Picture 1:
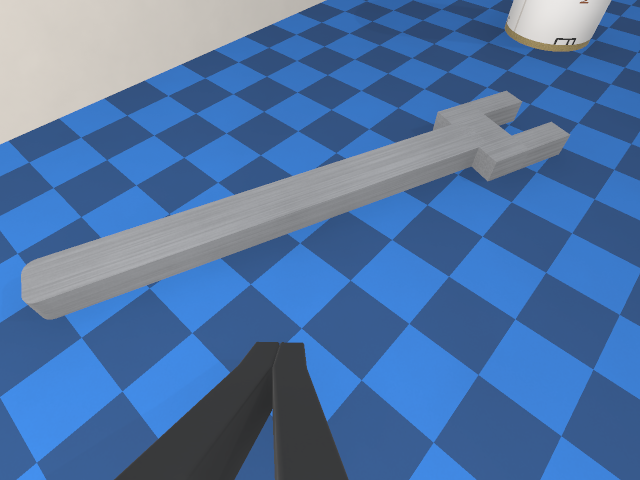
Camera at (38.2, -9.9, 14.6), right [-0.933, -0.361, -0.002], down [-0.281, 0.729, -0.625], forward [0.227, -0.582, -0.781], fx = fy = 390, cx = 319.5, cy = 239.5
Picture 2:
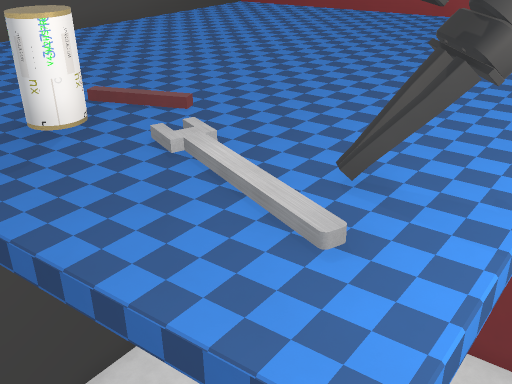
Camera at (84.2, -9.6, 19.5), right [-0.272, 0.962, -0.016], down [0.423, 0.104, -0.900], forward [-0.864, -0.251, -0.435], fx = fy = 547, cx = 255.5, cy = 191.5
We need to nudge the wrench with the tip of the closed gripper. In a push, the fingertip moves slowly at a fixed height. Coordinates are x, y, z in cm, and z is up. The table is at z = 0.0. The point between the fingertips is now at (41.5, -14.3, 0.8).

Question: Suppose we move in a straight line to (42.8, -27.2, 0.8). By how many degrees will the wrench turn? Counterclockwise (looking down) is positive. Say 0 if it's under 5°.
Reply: -15
